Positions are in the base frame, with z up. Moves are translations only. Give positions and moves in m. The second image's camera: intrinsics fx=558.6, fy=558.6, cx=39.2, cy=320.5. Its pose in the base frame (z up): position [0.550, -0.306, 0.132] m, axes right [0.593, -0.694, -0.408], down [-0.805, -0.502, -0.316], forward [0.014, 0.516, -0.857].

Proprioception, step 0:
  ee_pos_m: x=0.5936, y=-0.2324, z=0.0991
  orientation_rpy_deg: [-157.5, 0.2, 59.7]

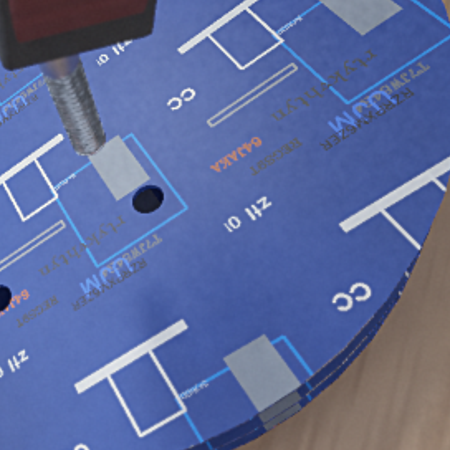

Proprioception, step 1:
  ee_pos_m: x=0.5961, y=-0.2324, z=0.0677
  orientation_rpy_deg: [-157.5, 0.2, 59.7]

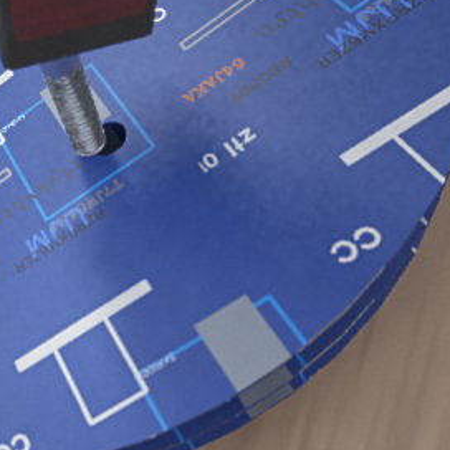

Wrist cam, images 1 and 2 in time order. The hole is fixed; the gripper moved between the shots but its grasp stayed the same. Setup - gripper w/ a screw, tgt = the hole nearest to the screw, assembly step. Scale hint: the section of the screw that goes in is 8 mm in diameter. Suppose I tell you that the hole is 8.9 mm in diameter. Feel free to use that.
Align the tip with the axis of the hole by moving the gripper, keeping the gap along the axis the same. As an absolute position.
x=0.5994, y=-0.2347, z=0.0677
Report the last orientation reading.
[-157.5, 0.2, 59.7]
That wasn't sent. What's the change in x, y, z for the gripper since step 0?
x=0.0025, y=0.0000, z=-0.0314
